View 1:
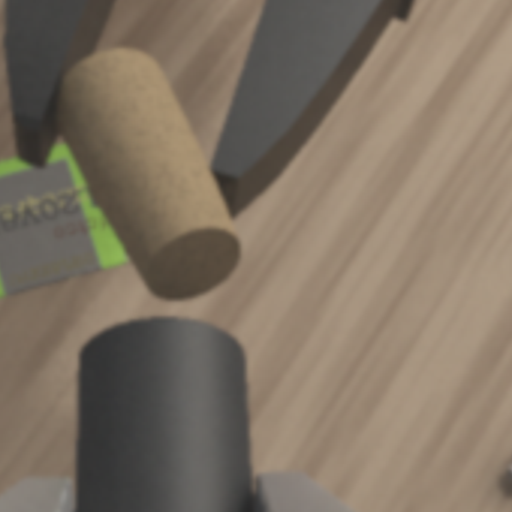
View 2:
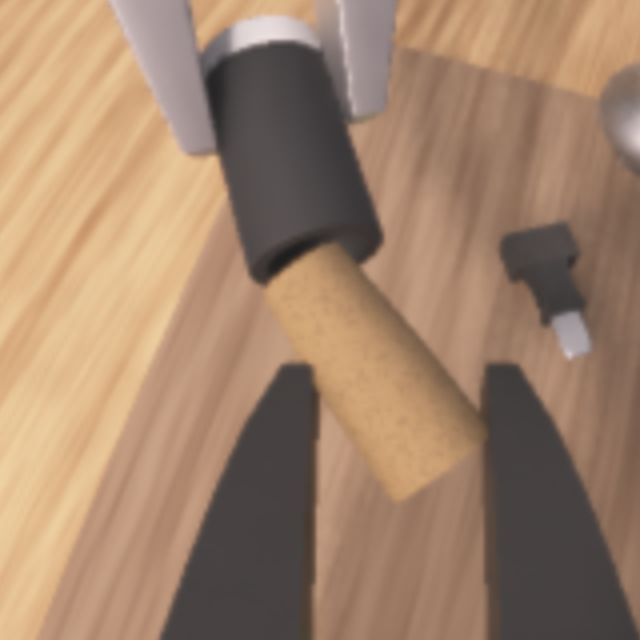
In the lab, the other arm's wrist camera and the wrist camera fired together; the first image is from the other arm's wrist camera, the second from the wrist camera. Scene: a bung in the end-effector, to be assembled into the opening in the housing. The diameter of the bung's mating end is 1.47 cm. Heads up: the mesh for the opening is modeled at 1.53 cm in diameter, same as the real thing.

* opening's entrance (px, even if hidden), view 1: (161, 358)
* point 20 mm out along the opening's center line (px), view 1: (159, 224)
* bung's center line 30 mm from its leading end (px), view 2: (439, 460)
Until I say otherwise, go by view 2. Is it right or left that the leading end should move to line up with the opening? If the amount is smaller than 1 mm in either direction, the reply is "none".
right
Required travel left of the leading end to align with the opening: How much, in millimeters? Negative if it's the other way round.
-2.5
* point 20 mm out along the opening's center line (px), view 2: (357, 387)
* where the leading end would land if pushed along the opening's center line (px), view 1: (195, 308)
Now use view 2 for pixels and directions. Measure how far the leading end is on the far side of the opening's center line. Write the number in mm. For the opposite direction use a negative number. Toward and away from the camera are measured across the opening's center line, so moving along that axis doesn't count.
-11.7
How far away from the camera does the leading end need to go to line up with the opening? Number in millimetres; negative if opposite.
+11.7
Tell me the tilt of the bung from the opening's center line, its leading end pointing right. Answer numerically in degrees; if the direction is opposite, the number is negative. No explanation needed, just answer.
-18
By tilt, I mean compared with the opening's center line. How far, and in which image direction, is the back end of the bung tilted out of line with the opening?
18° to the right
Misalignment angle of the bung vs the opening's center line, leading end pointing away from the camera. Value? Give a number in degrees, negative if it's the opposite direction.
-10
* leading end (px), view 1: (193, 265)
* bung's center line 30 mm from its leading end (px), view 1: (110, 102)
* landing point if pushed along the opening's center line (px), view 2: (289, 230)
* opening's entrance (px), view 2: (317, 258)
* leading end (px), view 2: (301, 270)
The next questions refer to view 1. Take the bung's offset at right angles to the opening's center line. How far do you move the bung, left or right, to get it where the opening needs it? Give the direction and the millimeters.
4.0 mm left
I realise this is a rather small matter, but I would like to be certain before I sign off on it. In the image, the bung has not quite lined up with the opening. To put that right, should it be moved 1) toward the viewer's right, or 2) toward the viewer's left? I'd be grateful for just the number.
2
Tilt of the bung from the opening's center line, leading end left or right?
right
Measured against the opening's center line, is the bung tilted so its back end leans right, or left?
left
